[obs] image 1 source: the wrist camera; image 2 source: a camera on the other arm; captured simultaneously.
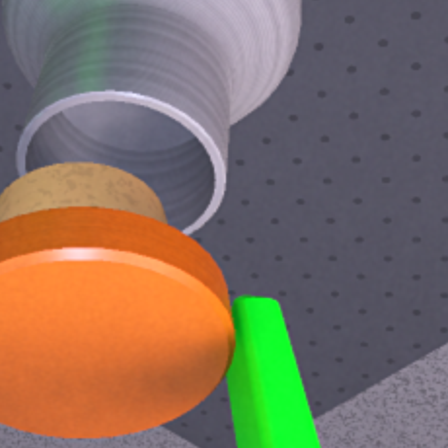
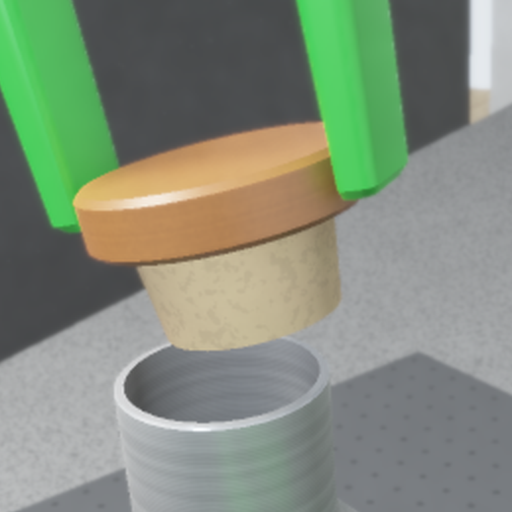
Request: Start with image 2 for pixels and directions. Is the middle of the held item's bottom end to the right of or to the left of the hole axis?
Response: Right
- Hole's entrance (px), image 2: [222, 374]
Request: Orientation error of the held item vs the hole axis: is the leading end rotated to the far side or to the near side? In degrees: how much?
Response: 6° to the near side
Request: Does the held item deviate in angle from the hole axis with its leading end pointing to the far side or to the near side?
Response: Near side
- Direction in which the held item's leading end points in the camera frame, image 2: [0.22, 0.91, 0.35]
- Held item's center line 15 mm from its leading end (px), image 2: [229, 218]
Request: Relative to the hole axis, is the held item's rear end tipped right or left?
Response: Left
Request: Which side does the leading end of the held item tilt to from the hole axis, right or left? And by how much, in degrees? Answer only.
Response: 9° right
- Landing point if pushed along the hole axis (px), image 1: [86, 183]
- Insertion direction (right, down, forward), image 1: [0.21, -0.59, 0.78]
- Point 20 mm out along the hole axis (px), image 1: [101, 271]
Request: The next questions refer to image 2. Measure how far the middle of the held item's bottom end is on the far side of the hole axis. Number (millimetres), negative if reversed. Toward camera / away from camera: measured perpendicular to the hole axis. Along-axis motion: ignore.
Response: 0.3
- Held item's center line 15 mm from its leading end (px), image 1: [79, 304]
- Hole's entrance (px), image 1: [118, 175]
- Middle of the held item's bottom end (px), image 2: [254, 314]
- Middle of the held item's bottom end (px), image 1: [77, 225]
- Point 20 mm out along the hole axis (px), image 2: [208, 250]
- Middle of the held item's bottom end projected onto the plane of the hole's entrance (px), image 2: [259, 369]
